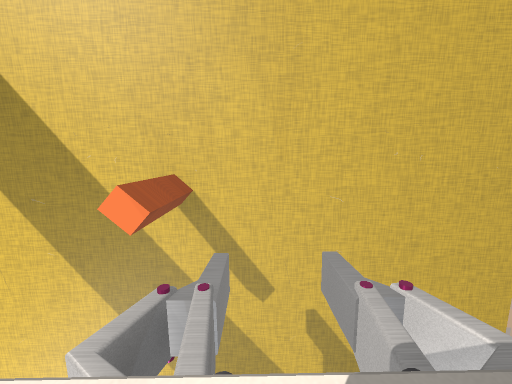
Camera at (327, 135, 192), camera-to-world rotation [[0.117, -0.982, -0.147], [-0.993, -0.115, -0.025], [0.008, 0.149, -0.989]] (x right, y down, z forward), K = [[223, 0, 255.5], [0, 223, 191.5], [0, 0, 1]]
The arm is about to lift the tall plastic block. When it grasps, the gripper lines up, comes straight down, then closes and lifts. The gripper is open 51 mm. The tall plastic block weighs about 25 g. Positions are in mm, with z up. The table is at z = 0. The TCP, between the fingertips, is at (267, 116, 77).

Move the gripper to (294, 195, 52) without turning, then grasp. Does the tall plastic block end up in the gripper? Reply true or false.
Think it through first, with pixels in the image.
Open fingertips: (113, 200) and (193, 199)
Their height above the table: 52 mm
Way in: clear.
The fingers overlap it by 29 mm from their tips.
Width at the pads: 26 mm
Once gripped, the pads press on it head-on.
Weight: about 25 g
Center of mass: (157, 197), 0 mm horizontally from the middle of where it's gripped
The pads can hold that.
Answer: true

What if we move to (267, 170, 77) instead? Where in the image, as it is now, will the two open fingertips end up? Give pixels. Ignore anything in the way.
(129, 261) and (223, 260)

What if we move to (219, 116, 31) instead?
(229, 299) and (294, 298)

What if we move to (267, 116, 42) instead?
(234, 247) and (306, 246)

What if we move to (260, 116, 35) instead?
(234, 252) and (303, 251)

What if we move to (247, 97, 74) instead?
(258, 304) and (345, 303)

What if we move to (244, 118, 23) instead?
(231, 264) and (294, 263)

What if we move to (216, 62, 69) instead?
(308, 350) and (389, 349)

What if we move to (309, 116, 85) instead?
(236, 201) and (339, 199)
